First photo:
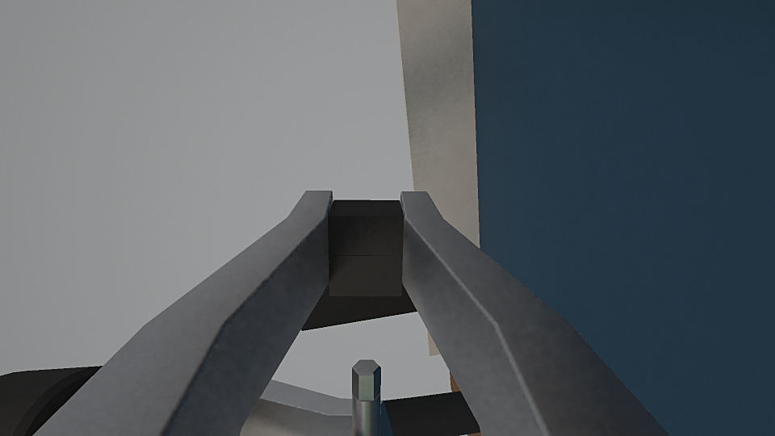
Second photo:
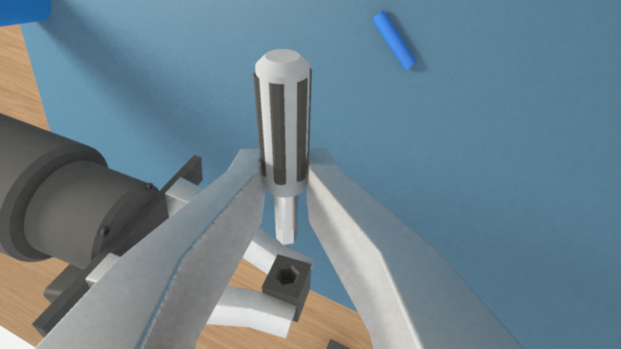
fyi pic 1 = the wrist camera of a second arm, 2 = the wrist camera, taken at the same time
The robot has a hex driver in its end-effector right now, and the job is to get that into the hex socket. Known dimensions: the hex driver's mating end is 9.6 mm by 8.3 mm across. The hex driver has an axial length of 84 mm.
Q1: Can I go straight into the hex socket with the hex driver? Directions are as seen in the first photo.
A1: Yes. It's lined up and straight, so guide it straight in.
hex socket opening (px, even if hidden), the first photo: [366, 282]
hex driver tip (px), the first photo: [366, 365]
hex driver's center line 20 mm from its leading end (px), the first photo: [366, 417]
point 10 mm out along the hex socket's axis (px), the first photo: [366, 312]
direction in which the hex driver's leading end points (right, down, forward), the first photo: [0.02, -0.96, -0.27]
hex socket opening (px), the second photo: [287, 275]
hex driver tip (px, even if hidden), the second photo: [286, 237]
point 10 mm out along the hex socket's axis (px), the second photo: [286, 263]
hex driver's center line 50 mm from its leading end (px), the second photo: [284, 148]
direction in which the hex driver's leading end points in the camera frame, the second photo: [-0.03, 0.76, 0.65]
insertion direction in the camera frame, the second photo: [-0.03, 0.76, 0.65]
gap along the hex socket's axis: 29.6 mm
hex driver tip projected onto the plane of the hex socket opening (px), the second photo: [287, 274]
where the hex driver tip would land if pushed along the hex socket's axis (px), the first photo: [366, 282]
